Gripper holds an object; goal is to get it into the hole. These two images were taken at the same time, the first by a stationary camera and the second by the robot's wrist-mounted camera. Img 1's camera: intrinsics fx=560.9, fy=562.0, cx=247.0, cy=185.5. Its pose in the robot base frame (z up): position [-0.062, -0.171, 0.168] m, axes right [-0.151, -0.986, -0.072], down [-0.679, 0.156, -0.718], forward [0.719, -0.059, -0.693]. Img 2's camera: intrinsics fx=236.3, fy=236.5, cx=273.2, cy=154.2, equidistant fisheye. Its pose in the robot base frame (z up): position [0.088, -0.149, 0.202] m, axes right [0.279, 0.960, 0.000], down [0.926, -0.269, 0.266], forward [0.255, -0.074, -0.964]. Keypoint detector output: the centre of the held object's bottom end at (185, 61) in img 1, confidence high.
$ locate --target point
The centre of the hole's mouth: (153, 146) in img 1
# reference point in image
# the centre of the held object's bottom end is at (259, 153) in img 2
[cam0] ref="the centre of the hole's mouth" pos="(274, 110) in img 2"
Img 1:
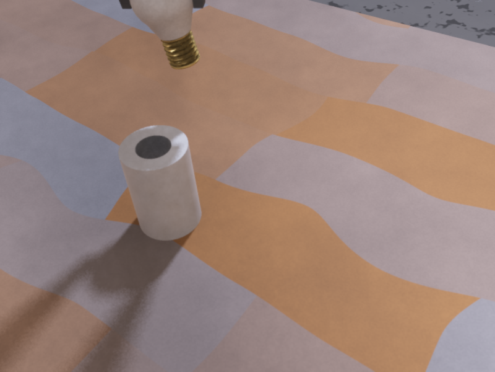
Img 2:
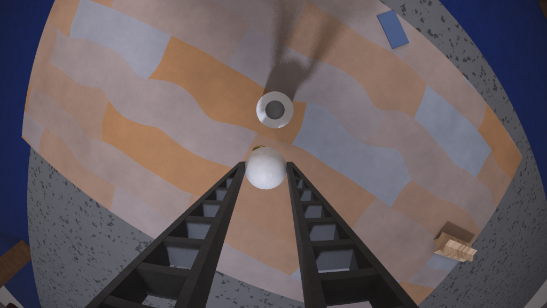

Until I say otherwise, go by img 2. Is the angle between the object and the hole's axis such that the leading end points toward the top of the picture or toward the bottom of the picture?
up

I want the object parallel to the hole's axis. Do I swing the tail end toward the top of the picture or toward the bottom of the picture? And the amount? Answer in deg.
2 degrees up

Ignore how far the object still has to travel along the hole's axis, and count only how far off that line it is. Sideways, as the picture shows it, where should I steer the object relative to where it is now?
Further right

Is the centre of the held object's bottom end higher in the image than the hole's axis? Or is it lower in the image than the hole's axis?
lower

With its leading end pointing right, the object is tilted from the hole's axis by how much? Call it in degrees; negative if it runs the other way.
-10

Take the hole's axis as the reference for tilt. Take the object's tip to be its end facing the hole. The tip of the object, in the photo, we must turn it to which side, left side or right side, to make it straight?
right
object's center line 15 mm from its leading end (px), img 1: (172, 24)
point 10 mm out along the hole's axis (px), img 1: (147, 125)
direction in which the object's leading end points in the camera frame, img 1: [0.24, 0.74, 0.63]
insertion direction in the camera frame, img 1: [0.07, 0.72, 0.69]
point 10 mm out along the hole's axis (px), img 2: (275, 111)
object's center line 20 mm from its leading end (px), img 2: (264, 164)
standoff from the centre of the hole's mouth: 0.0199 m
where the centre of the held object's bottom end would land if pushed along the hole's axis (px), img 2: (261, 146)
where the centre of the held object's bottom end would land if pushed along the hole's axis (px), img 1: (192, 105)

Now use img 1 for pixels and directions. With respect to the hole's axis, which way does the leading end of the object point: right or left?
right

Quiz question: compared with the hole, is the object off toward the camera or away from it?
Away from it
